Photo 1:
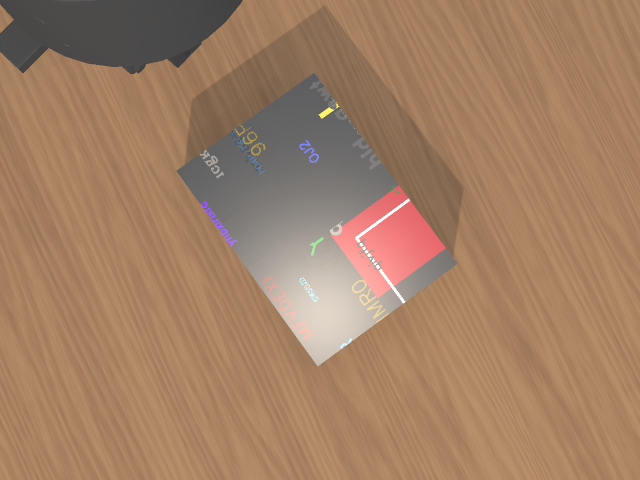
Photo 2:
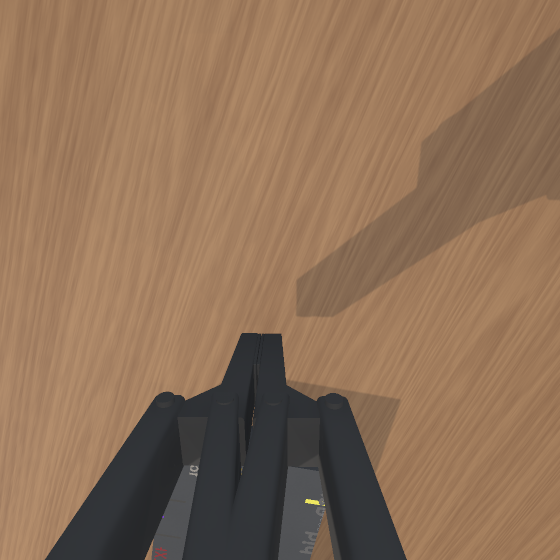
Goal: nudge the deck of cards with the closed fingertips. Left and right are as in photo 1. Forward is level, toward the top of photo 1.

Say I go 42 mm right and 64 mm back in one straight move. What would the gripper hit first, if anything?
The deck of cards
